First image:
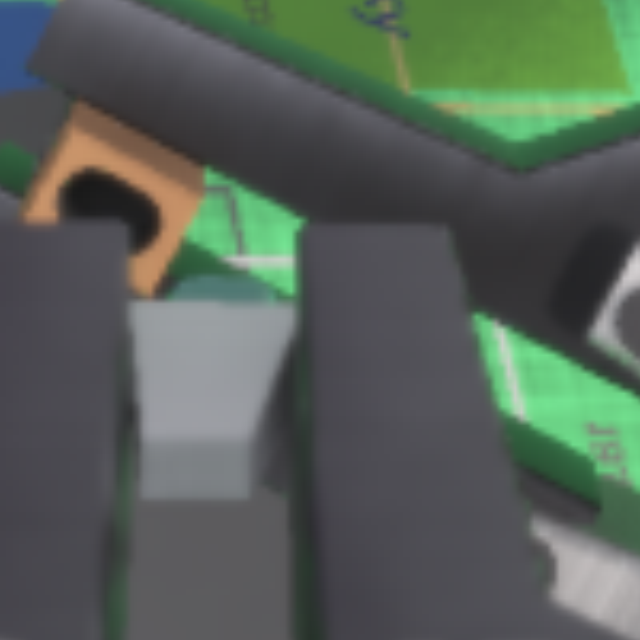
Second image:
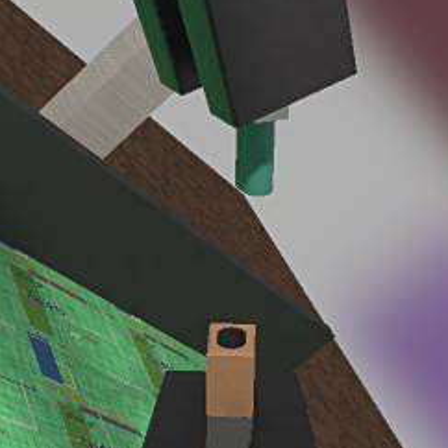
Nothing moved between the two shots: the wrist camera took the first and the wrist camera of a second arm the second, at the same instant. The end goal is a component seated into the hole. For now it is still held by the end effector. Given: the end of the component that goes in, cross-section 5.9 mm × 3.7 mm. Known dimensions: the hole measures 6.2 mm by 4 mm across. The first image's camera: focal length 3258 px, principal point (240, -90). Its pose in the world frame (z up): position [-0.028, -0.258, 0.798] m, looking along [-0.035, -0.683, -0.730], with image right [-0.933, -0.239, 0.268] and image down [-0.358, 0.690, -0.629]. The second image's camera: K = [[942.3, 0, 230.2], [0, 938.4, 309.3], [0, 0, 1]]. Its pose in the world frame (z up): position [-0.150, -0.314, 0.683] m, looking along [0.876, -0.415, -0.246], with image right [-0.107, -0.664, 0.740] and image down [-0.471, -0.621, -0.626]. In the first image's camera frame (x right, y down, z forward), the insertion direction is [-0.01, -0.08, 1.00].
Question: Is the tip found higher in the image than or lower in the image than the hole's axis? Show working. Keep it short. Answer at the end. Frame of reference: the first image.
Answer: Tip at (222, 312), hole at (108, 212)
Gap along the axis ≈ 25.1 mm
Pushed straight in, it lands at (222, 223)
Its miss has a component of 11.2 px down in the image
Scale that way ≈ 17.04 px/mm
Offset = 11.2 / 17.04 = 0.7 mm
Answer: lower
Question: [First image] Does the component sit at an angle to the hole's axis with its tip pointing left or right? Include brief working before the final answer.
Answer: Tip at (222, 312)
30 mm back along its center line: (199, 447)
If it were straight, that would be at (222, 461)
The difference has a component of 23.4 px left
At about 24.28 px/mm, that's 23.4 / 24.28 = 1.0 mm
Its rear end leans asin(1.0 / 30) = 2° that way, so its tip points right
Answer: right
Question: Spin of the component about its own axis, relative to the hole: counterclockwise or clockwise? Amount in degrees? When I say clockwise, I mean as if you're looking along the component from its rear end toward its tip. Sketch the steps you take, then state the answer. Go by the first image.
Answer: Across its tip, its midline runs from (164, 311) to (280, 313)
Matched to the hole, that would run from (171, 284) to (273, 340)
So it's rolled about 28° counterclockwise
Answer: 28 degrees counterclockwise
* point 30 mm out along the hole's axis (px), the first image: (87, 319)
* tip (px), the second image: (253, 189)
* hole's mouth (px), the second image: (231, 337)
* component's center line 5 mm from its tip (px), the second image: (254, 150)
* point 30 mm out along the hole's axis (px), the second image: (234, 136)
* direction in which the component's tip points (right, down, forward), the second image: [-0.02, 0.90, 0.44]
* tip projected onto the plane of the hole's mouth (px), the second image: (249, 360)
